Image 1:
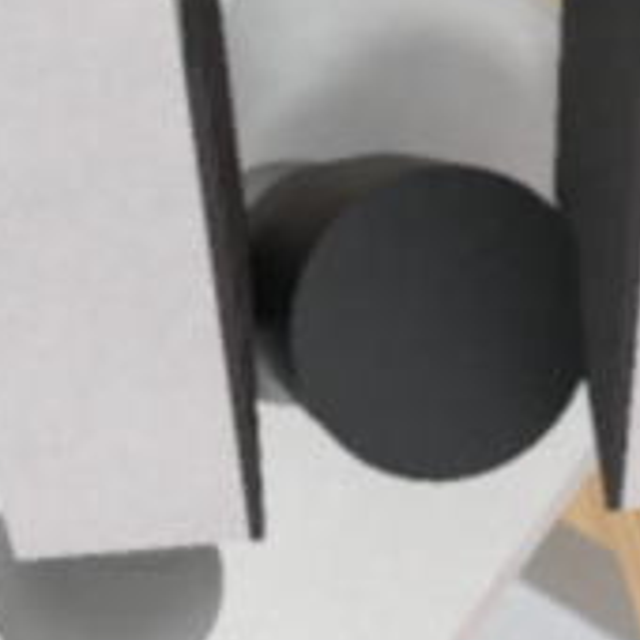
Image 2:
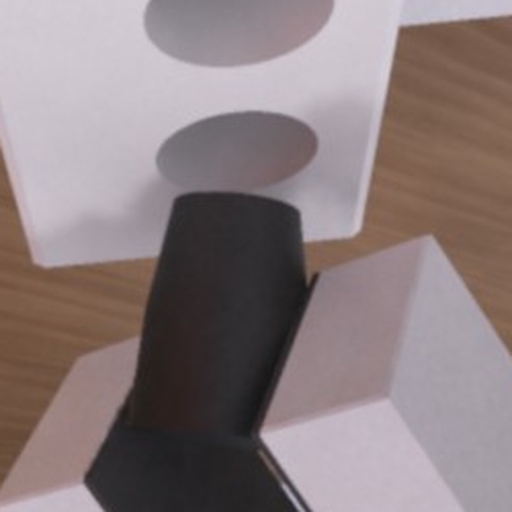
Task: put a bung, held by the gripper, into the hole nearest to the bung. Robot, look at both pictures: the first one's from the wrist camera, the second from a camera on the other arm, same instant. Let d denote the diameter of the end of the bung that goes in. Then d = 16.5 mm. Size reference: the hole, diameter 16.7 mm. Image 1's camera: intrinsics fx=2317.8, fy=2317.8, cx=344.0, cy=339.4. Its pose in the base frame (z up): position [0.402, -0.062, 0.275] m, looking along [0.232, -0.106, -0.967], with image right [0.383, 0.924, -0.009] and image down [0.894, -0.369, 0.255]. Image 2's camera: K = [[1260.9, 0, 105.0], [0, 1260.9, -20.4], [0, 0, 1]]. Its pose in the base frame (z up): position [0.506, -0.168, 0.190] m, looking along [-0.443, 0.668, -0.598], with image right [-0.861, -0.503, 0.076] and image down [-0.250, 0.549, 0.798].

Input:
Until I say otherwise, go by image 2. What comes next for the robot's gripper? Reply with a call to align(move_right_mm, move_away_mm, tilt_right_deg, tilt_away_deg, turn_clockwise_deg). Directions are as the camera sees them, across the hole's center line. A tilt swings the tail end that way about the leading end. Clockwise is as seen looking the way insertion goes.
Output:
align(0.8, -3.2, 13, -13, 0)
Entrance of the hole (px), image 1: (296, 285)
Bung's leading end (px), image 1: (329, 264)
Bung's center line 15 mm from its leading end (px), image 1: (404, 303)
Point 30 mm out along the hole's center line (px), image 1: (276, 426)
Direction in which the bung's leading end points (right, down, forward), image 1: [-0.29, -0.18, 0.94]
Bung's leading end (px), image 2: (236, 208)
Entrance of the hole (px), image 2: (236, 154)
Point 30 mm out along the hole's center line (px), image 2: (282, 453)
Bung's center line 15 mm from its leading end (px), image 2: (224, 359)
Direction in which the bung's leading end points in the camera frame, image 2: [0.12, -0.91, 0.39]
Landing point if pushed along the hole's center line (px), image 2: (231, 170)
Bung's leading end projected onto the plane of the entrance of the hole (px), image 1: (331, 248)
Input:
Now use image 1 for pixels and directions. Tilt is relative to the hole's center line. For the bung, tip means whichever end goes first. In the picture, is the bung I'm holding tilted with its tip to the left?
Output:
Yes
